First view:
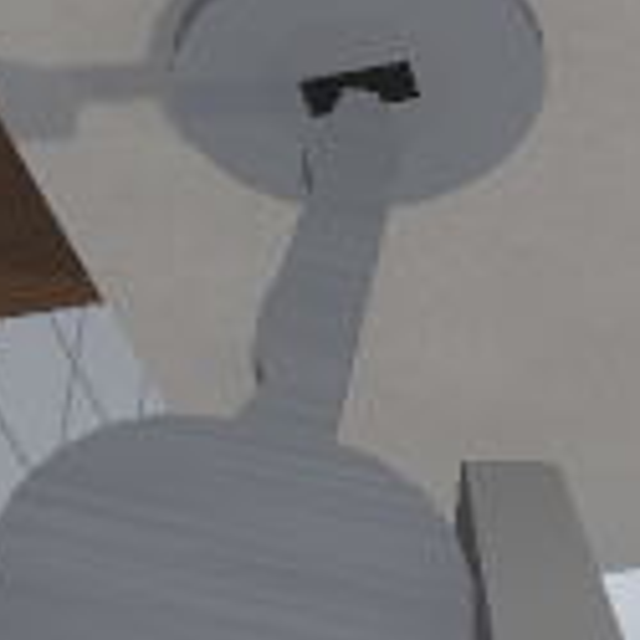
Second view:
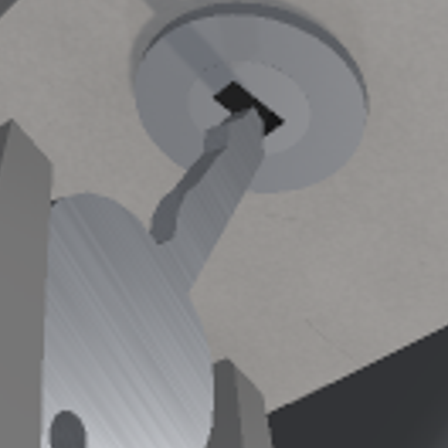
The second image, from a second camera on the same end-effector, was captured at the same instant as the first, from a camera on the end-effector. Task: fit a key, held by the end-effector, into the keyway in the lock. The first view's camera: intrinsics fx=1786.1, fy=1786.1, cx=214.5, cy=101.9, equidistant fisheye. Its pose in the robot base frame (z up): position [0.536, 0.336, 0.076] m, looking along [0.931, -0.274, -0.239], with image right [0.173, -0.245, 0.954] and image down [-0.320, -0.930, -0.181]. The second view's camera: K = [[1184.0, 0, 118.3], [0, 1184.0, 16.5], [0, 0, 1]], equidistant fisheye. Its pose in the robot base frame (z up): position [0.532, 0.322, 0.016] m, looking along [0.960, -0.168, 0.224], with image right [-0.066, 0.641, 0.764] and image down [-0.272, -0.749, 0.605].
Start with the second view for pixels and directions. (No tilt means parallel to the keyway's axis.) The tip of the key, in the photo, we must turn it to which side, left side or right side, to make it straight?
left
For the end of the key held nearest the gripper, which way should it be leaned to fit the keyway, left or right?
right
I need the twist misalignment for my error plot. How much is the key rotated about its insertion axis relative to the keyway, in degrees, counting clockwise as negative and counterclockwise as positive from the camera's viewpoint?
-17.4°
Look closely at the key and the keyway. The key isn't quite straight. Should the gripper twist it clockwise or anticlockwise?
anticlockwise
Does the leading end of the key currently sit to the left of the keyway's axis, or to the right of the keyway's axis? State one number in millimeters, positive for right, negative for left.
0.0
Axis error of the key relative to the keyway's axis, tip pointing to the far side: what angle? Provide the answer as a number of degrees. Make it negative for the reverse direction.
+7.0
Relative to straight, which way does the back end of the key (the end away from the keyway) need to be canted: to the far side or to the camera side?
Far side
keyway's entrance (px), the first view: [359, 89]
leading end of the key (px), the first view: [359, 104]
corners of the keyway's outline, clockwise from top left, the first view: [297, 80], [408, 59], [420, 97], [312, 117]
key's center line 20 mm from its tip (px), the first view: [289, 373]
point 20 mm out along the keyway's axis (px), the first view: [365, 350]
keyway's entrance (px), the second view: [248, 109]
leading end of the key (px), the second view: [246, 118]
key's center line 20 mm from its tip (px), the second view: [174, 238]
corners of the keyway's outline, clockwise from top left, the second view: [211, 97], [234, 79], [286, 121], [262, 137]
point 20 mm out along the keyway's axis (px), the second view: [210, 258]
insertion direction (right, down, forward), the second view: [0.24, -0.59, 0.77]
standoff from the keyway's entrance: 1.4 mm
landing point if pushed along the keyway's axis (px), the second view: [249, 109]
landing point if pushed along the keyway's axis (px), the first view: [358, 88]
